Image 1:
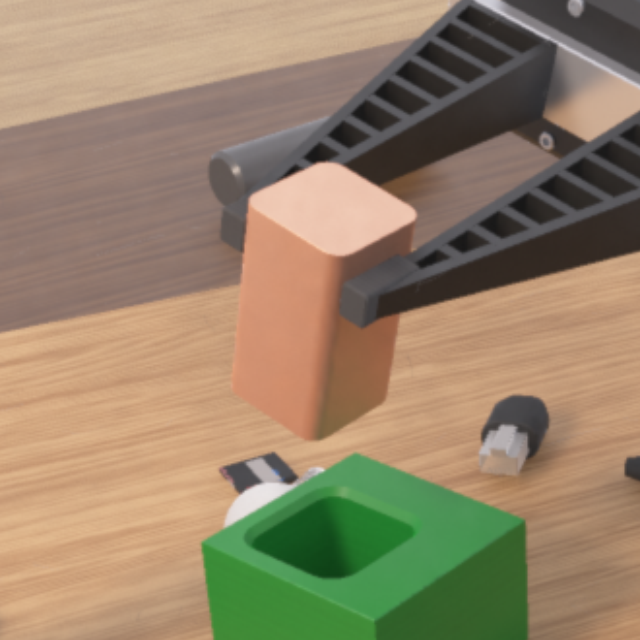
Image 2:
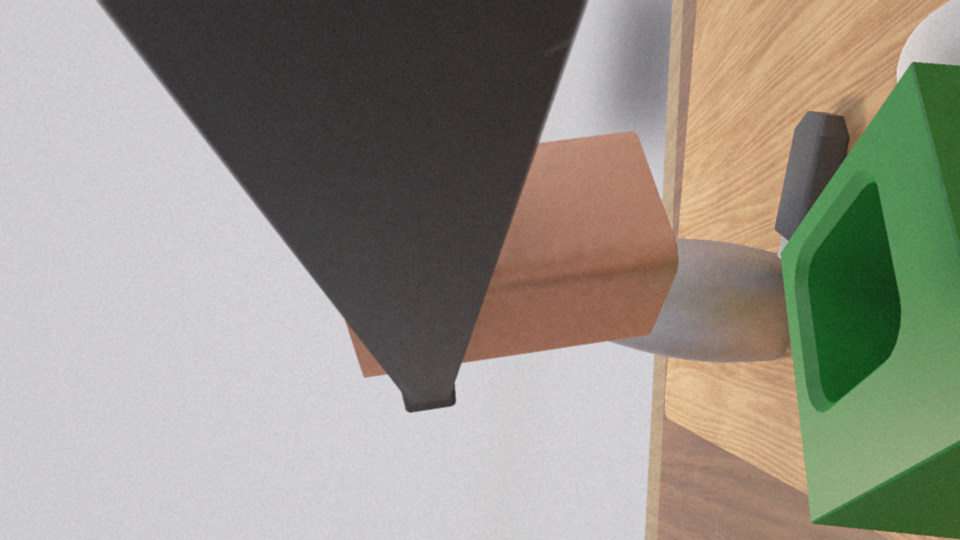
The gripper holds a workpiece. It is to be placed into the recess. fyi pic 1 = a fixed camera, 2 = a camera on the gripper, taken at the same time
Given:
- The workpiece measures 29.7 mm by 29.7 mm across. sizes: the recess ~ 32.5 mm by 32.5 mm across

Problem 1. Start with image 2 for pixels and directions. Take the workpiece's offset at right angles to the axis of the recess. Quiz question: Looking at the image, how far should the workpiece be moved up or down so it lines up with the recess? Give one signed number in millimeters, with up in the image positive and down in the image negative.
-7.2 mm
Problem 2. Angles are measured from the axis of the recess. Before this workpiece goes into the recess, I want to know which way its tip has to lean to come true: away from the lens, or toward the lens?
Toward the lens
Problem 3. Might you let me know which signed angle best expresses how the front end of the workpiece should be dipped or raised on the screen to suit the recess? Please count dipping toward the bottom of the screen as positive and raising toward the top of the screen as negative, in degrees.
+13°
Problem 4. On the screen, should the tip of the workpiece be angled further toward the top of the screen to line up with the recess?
No
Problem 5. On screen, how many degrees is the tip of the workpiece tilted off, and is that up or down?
13°, up
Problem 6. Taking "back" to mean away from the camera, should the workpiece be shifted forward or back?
forward
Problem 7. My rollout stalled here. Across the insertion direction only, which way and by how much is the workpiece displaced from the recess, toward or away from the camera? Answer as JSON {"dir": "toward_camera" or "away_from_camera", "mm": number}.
{"dir": "away_from_camera", "mm": 1.5}
